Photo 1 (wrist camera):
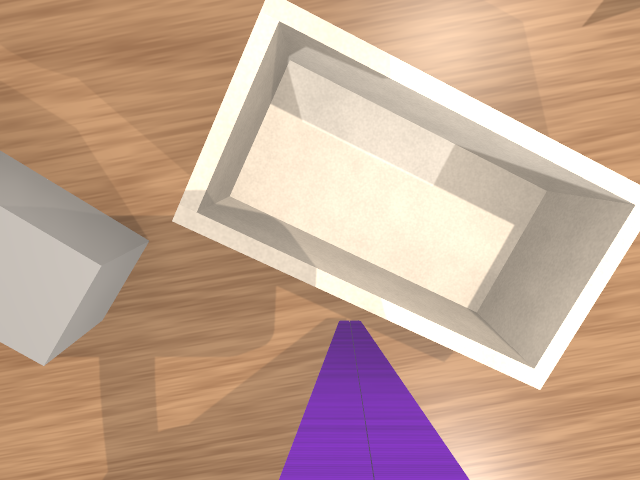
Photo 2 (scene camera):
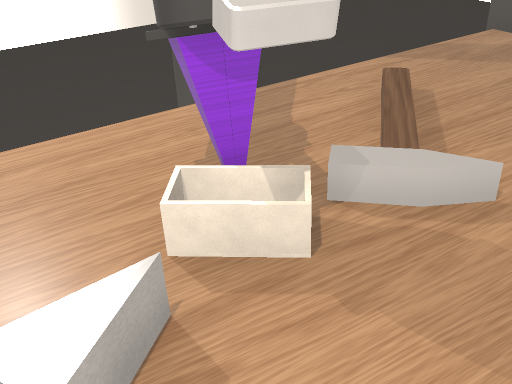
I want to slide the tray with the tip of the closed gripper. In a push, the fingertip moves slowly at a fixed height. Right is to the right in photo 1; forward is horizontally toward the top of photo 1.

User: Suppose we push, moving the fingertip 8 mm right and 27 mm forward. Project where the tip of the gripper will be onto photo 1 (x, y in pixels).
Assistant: (380, 235)

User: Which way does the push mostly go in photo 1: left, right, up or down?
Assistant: up

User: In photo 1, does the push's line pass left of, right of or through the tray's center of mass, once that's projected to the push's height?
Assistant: Through it

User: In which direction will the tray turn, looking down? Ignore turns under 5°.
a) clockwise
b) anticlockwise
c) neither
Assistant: c
